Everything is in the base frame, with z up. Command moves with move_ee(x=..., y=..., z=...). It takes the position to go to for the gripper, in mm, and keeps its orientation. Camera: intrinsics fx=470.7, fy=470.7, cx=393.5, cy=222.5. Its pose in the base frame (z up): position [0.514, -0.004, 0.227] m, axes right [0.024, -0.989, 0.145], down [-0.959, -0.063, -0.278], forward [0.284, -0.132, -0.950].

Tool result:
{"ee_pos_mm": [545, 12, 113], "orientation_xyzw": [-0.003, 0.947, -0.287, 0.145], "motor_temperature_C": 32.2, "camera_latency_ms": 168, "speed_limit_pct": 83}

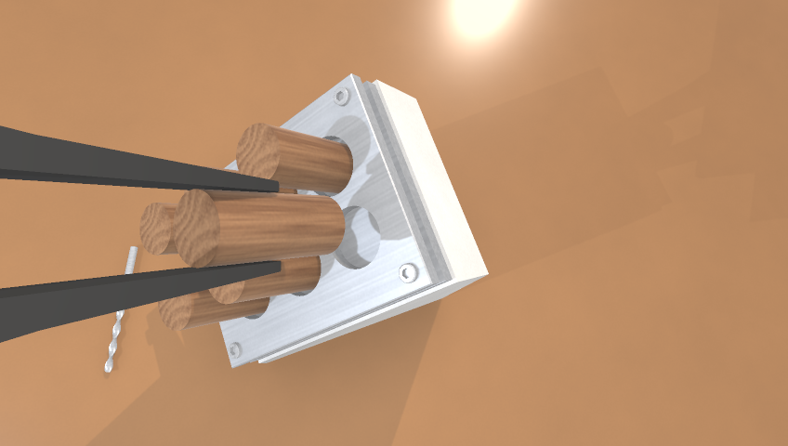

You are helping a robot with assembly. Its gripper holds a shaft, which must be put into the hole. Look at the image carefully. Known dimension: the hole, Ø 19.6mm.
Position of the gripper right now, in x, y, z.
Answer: [545, 12, 113]

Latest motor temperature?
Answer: 32.2 C
